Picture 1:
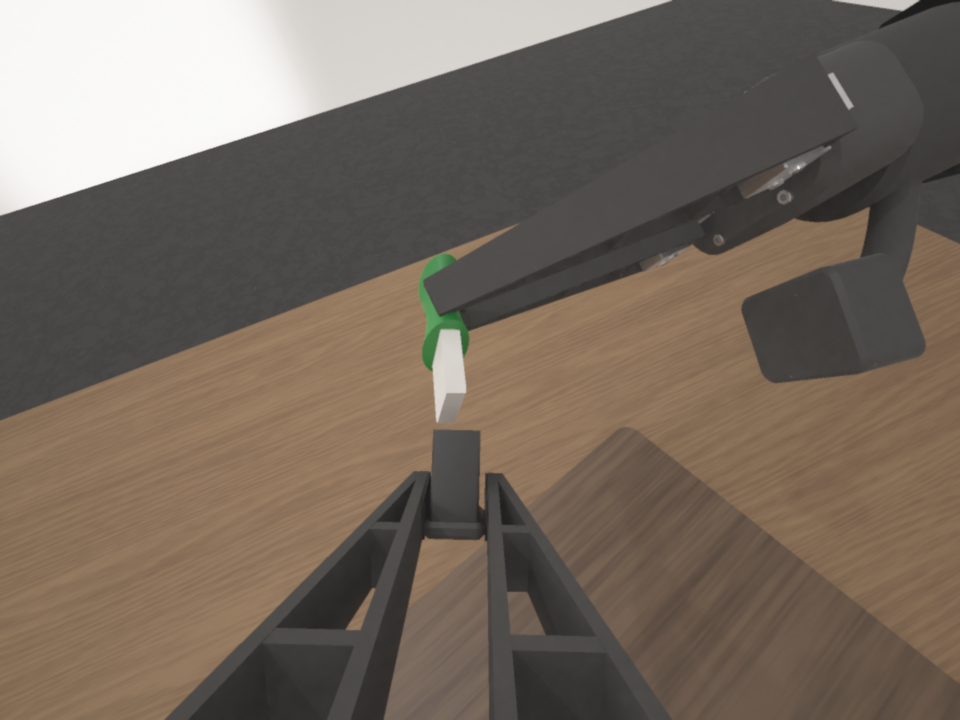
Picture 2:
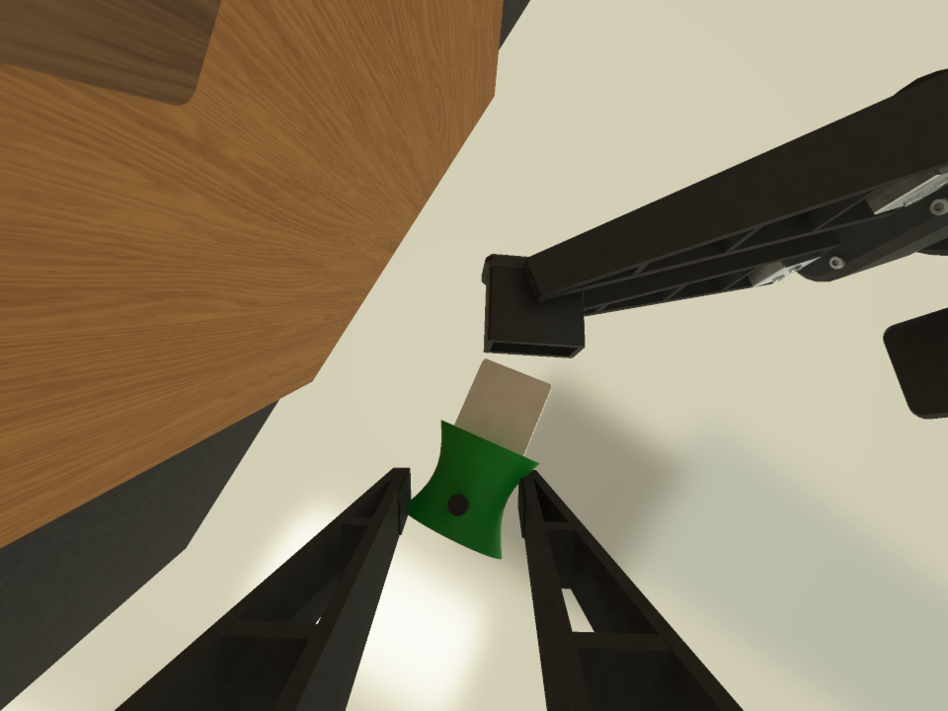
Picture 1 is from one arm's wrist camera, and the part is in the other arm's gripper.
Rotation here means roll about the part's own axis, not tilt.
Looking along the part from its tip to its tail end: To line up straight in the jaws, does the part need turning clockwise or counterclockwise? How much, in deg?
counterclockwise, 8°

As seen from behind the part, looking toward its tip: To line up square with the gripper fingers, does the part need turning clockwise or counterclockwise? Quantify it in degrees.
clockwise, 8°
